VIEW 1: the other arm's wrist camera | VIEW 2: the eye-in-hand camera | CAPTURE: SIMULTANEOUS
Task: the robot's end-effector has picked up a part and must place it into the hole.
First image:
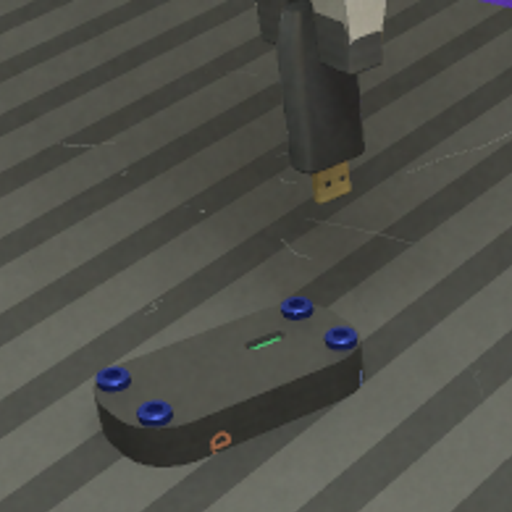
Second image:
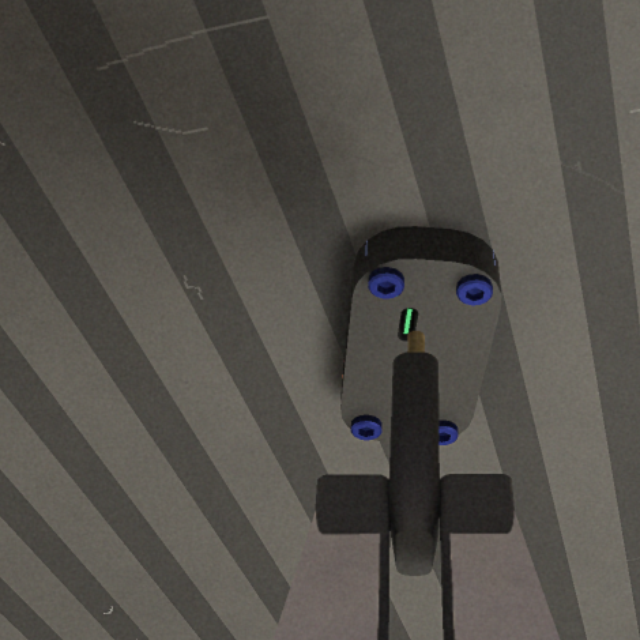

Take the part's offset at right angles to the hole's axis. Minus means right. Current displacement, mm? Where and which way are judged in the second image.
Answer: -1 mm
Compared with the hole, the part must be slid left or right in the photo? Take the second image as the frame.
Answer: Left
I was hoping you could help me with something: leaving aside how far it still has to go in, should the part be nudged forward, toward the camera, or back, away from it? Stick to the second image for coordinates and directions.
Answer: back
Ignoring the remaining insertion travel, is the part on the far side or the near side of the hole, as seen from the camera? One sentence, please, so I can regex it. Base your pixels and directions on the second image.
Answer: It is on the near side.
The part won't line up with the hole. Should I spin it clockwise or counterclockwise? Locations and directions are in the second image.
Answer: Spin it 7° clockwise.
